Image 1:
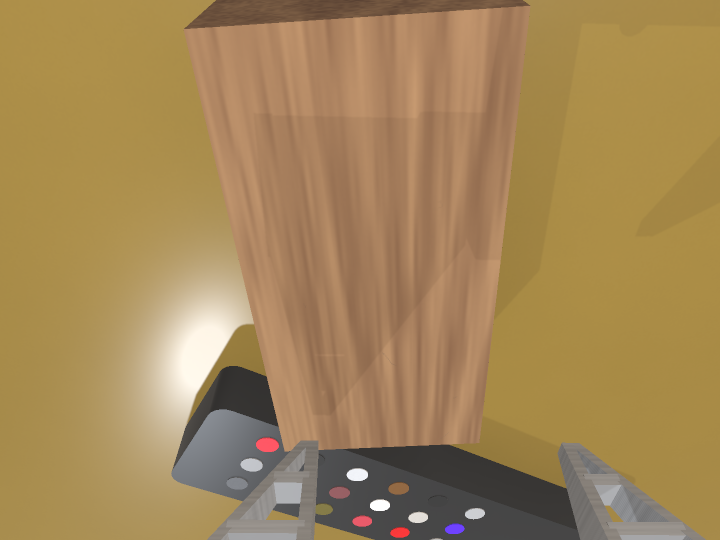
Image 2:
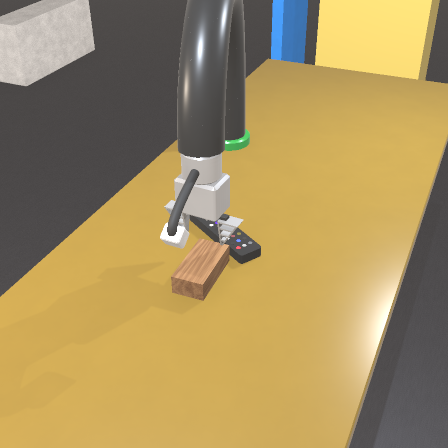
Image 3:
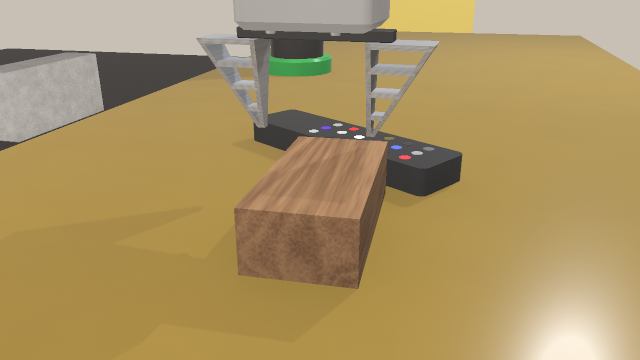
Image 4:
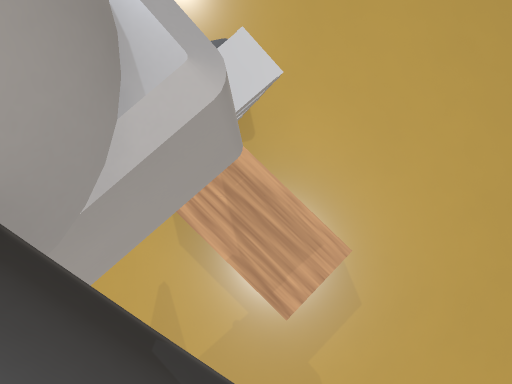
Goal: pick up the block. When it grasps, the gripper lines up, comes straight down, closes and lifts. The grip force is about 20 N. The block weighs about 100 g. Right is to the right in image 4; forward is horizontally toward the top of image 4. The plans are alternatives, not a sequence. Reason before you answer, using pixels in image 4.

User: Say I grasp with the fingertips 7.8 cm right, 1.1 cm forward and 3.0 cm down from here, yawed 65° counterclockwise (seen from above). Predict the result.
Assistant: Open fingertips: (292, 120) and (319, 210)
Their height above the table: 0.7 cm
Way in: a finger hits the block at (327, 227).
Answer: A finger hits the block on the way in.

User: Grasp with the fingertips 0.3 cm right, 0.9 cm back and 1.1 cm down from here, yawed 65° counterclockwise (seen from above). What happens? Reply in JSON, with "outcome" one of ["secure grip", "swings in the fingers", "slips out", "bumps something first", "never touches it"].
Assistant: Open fingertips: (166, 144) and (194, 246)
Their height above the table: 2.6 cm
Way in: clear.
The fingers overlap it by 0.5 cm from their tips.
They meet a corner or a slope.
That's too steep for friction to hold.
Answer: {"outcome": "slips out"}
